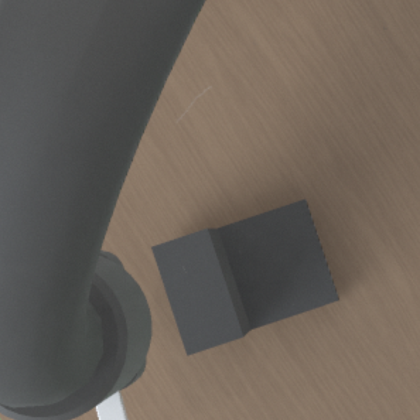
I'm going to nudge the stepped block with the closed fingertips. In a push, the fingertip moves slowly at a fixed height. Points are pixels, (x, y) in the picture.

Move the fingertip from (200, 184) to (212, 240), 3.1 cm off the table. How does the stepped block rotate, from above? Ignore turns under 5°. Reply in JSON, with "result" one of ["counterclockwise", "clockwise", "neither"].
{"result": "neither"}
